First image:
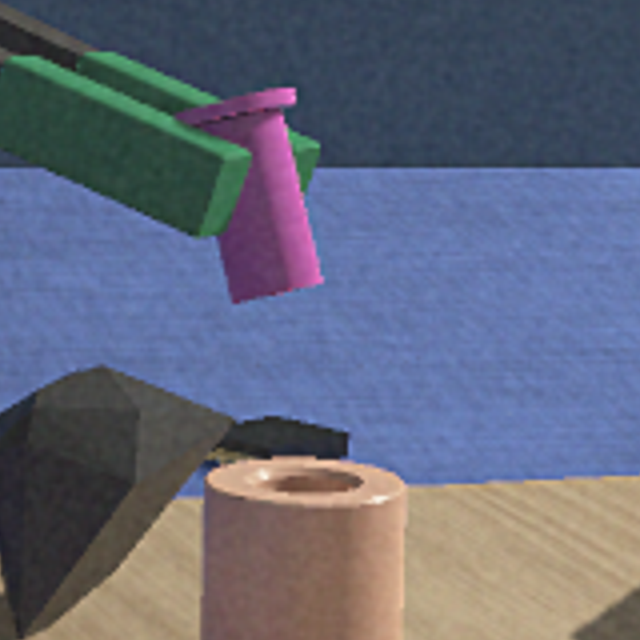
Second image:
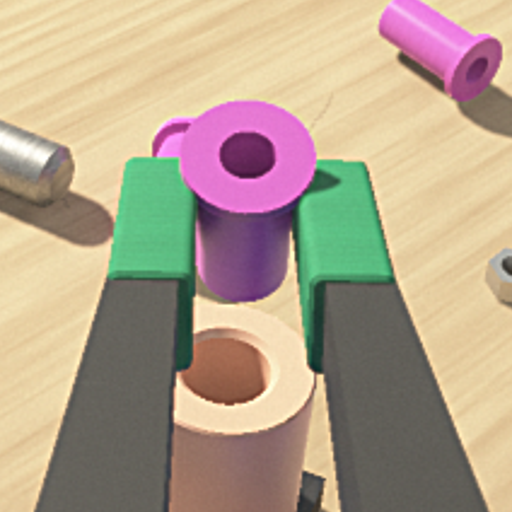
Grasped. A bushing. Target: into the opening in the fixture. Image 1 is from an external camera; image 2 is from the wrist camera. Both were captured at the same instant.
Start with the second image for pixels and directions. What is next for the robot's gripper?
Tilt the bushing's tail end 18° away from the camera, pivoting on its tip. Move the bushing 0.6 mm left and 4.3 mm away from the camera. Then push it straight in.
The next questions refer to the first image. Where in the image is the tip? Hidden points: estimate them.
(277, 293)
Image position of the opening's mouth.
(304, 480)
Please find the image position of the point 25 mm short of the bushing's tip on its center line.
(232, 102)
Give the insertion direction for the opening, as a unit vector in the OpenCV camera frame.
[-0.02, 1.00, 0.05]
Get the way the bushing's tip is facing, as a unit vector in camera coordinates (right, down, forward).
[0.23, 0.96, -0.15]
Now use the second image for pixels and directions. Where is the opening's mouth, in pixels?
(226, 365)
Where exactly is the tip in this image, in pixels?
(242, 261)
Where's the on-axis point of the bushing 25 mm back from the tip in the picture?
(247, 155)
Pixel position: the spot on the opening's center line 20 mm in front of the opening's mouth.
(238, 259)
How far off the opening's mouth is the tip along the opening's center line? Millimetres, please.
23.6 mm
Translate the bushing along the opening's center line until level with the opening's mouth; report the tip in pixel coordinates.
(228, 388)
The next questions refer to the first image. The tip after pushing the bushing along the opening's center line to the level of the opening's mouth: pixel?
(273, 476)
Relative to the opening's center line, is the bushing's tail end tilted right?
No
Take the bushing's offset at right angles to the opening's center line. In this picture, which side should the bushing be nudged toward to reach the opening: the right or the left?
It should be nudged toward the right.
